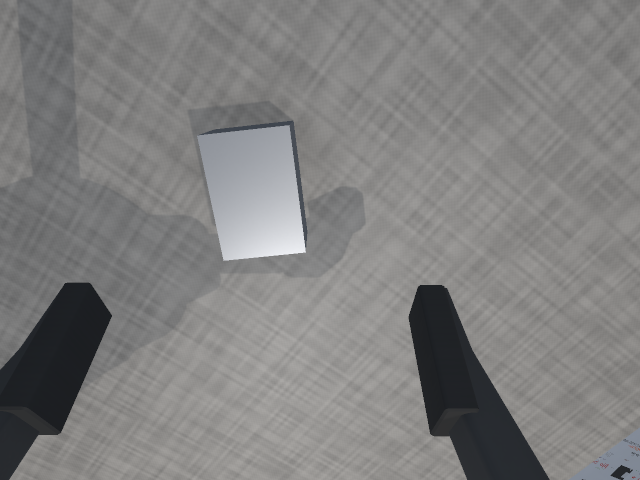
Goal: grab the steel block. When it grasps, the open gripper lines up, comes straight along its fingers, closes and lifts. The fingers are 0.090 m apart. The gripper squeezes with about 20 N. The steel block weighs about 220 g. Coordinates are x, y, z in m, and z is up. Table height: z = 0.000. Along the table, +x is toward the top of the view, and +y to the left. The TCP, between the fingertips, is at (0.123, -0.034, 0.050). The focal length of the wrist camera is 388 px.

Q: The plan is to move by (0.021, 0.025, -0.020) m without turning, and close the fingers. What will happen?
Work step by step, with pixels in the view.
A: Open fingertips: (43, 211) and (325, 214)
Their height above the table: 0.030 m
Way in: clear.
Between the pads: nothing. They close 0.005 m short of it.
Answer: The fingers miss it, and close on air.
